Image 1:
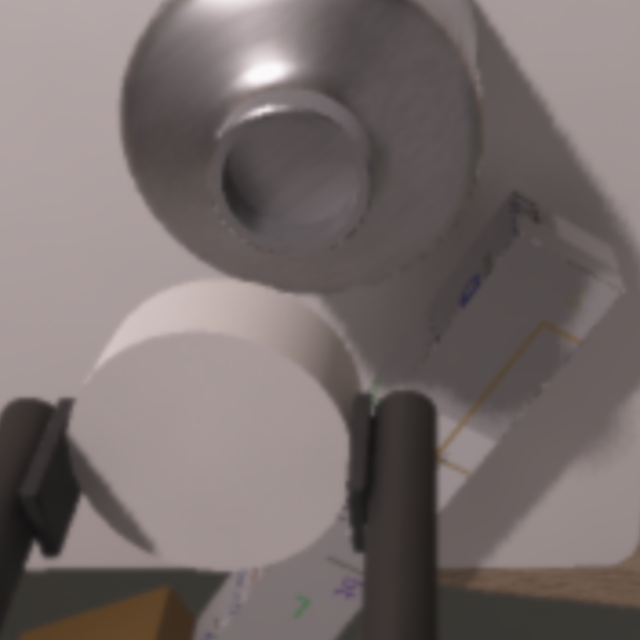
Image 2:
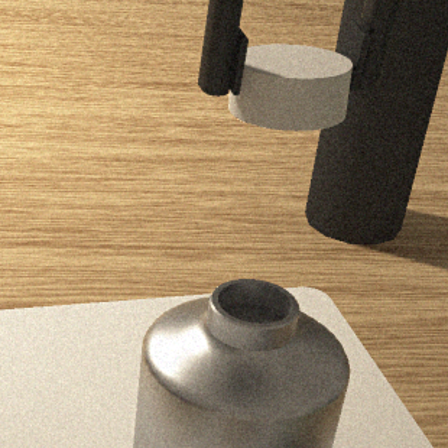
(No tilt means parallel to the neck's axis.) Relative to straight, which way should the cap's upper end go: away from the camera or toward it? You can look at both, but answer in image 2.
Its upper end should go toward the camera.
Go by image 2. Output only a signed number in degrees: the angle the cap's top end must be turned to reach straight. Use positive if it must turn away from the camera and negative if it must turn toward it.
-4
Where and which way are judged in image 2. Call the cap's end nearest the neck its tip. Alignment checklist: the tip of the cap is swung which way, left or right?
right
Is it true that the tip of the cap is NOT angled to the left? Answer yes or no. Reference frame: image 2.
yes
